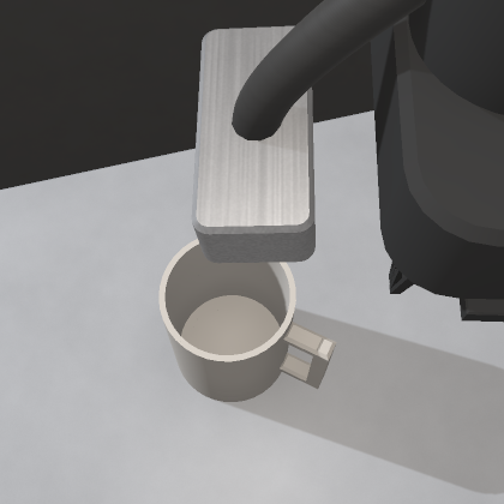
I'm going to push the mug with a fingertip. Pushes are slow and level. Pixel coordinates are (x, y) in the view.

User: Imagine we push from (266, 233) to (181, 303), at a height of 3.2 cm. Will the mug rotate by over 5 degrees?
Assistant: Yes
